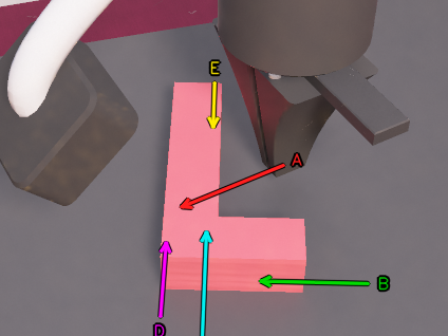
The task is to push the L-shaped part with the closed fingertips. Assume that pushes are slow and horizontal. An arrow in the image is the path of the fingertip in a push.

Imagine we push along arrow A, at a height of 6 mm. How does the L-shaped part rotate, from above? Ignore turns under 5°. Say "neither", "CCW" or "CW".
CCW
